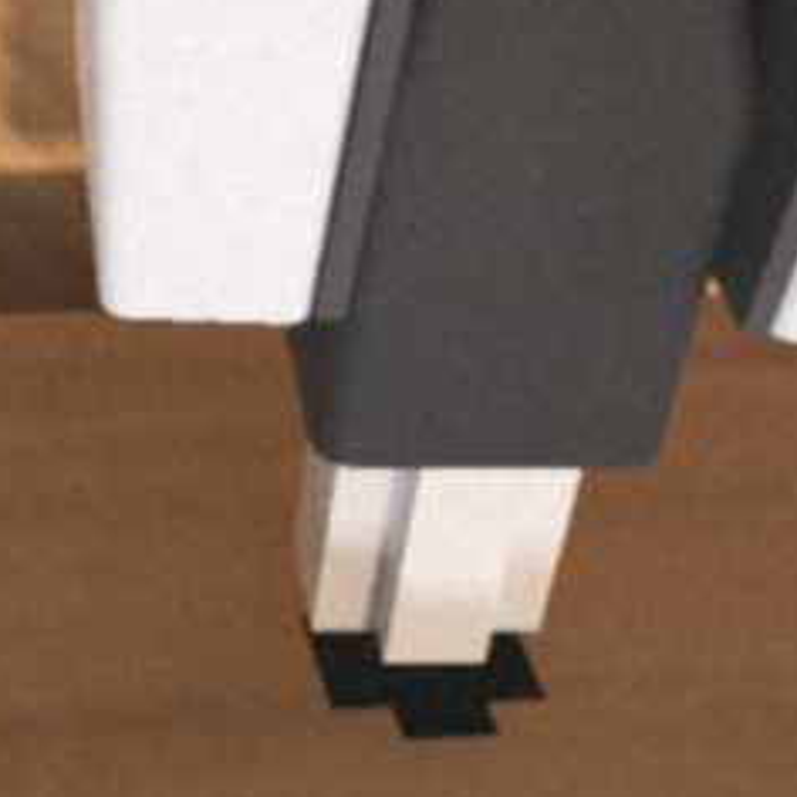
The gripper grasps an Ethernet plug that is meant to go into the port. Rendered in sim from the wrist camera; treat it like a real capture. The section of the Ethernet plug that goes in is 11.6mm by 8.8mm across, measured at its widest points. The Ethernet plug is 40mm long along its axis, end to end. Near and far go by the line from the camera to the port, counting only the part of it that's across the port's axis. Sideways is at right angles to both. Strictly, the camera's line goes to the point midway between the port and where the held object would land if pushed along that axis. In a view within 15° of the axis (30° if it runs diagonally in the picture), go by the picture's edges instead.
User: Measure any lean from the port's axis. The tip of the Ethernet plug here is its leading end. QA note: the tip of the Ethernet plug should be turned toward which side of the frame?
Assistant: Left
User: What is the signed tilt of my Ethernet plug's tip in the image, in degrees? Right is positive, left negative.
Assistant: 3°
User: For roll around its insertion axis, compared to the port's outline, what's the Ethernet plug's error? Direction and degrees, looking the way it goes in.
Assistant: Clockwise 6°
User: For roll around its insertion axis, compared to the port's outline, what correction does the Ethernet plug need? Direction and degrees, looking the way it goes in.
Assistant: Counterclockwise 6°
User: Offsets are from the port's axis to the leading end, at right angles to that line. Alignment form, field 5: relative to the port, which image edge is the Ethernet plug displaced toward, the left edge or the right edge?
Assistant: Left edge
